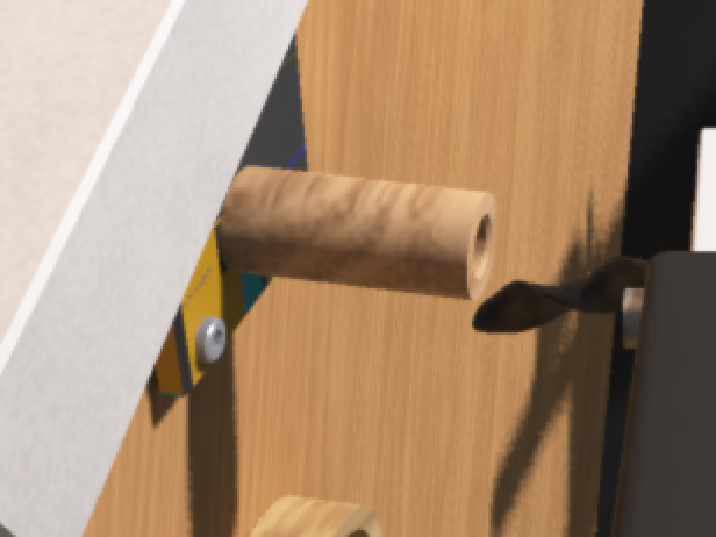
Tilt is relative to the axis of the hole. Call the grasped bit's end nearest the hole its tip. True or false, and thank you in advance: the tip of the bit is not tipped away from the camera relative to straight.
False
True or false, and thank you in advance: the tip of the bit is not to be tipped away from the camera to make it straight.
True
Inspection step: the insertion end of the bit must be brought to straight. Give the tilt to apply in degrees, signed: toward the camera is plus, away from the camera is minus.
32°
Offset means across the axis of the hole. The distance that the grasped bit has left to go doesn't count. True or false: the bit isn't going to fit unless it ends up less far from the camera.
False
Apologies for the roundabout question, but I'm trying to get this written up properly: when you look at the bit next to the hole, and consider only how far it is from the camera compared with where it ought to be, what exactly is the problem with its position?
It's too close to the camera
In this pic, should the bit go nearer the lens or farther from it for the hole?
Farther
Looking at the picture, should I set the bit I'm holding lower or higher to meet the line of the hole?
higher
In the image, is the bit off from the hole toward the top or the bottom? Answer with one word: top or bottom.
bottom
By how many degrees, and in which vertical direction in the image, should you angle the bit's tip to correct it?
15° up
